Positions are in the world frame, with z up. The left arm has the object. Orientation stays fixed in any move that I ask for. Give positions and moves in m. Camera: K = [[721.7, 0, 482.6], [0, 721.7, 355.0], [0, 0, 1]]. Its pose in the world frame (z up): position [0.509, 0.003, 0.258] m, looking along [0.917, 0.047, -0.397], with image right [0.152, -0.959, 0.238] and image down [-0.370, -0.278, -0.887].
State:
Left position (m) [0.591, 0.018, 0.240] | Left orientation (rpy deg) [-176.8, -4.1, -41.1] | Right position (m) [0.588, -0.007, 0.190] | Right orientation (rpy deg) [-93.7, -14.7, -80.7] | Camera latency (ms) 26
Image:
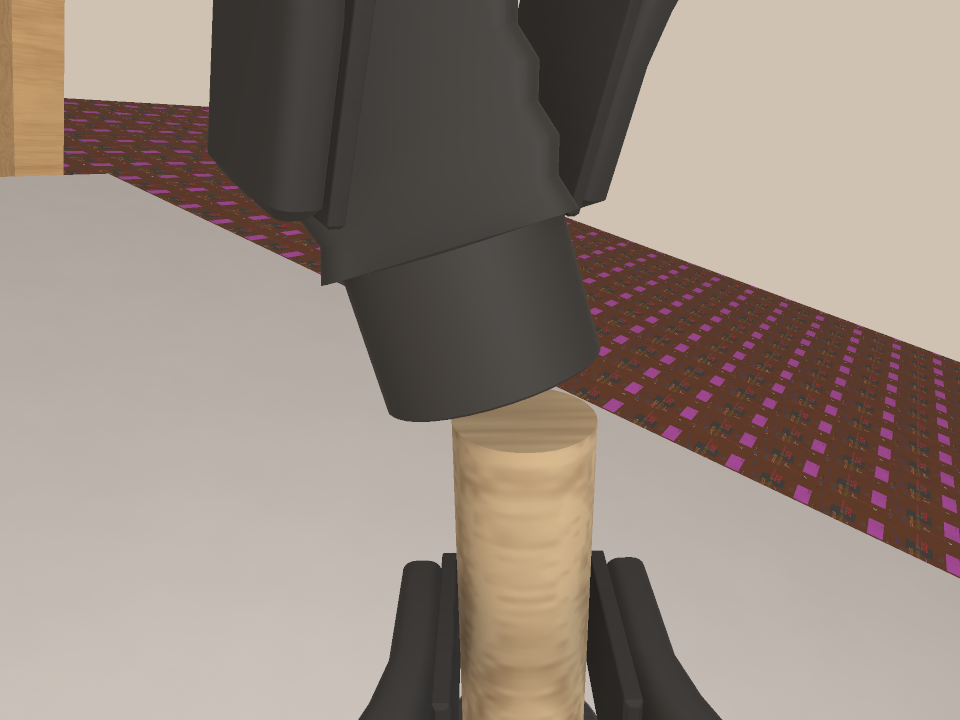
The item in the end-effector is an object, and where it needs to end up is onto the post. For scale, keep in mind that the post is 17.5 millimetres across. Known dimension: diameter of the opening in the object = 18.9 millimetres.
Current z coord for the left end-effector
0.240 m
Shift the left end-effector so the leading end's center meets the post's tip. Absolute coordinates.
[0.589, 0.013, 0.237]
